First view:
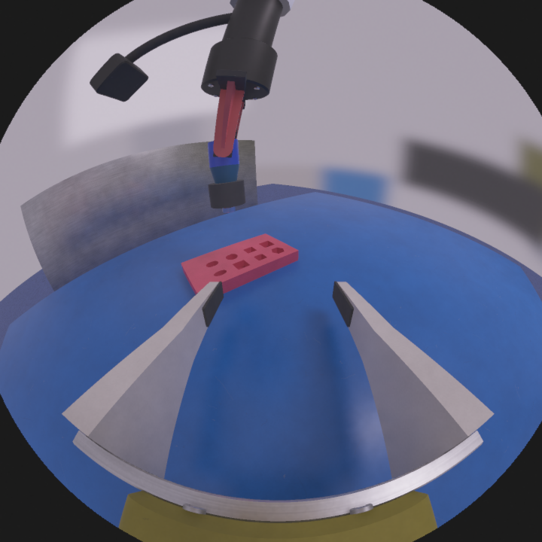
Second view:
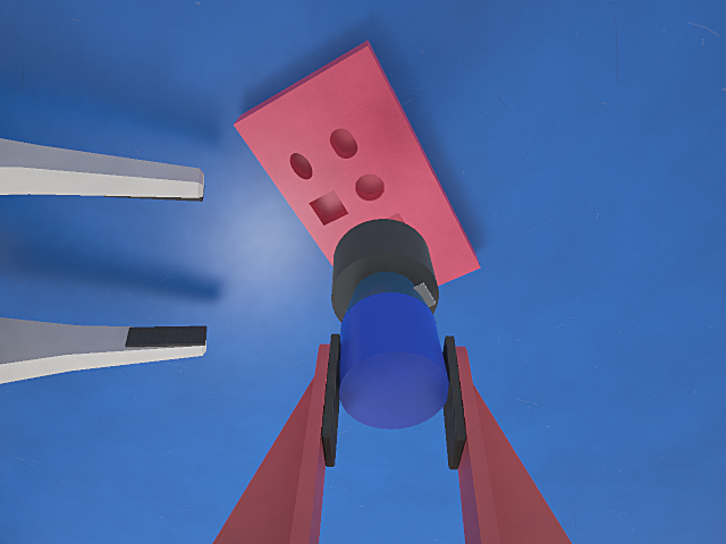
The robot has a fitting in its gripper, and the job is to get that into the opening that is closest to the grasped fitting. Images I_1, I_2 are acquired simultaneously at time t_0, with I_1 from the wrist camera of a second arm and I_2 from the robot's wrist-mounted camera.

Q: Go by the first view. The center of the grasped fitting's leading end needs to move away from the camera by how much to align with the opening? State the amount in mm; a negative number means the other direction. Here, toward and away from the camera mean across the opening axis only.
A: -3.7
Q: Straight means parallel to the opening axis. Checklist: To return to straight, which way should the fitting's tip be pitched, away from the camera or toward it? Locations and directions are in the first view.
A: The tip should be pitched 2.0° away from the camera.
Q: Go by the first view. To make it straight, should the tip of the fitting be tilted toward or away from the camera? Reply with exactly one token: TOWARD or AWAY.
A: AWAY
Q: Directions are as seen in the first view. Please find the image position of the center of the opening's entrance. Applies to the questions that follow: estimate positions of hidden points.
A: (231, 256)
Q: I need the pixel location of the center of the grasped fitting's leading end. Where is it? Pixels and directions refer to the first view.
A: (229, 211)
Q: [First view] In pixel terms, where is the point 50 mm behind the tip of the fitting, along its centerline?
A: (224, 161)
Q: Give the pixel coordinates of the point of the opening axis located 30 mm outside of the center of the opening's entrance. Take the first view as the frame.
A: (227, 230)
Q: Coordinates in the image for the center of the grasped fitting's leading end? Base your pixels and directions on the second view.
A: (380, 250)
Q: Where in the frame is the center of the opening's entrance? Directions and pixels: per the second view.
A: (369, 187)
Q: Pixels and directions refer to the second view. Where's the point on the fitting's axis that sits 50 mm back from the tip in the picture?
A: (389, 340)
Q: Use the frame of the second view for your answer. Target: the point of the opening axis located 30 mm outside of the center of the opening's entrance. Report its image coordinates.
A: (369, 219)
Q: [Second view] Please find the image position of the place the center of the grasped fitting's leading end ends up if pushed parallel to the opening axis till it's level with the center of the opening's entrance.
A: (378, 194)
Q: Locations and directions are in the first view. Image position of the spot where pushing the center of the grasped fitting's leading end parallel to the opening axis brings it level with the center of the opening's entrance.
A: (234, 254)
